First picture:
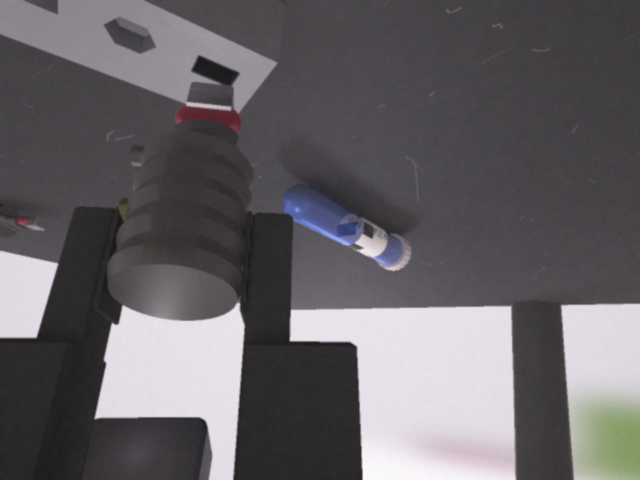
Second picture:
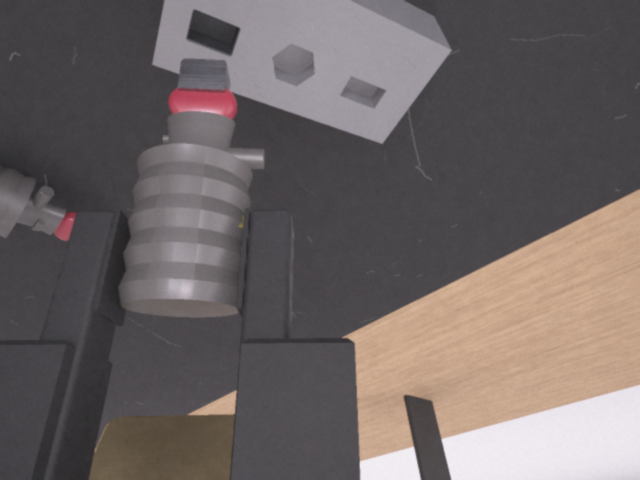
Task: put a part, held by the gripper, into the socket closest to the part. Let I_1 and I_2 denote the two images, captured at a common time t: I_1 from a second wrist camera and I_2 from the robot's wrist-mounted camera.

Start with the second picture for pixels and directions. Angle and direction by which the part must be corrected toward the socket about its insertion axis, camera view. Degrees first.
22.9° clockwise

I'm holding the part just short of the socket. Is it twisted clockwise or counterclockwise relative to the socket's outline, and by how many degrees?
Counterclockwise, 22.9 degrees.

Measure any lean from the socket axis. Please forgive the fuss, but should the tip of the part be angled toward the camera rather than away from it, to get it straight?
No

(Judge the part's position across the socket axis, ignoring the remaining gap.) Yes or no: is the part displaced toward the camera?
No

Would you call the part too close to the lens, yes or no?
No

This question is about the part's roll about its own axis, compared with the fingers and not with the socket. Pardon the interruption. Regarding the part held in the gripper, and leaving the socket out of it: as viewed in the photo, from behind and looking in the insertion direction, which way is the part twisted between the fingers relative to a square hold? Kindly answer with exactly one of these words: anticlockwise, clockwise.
clockwise

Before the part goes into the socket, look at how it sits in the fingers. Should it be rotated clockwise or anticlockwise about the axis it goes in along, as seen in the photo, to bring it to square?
It should be rotated anticlockwise.

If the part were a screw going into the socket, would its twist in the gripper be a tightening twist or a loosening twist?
It would be a tightening twist of 4.3 degrees.
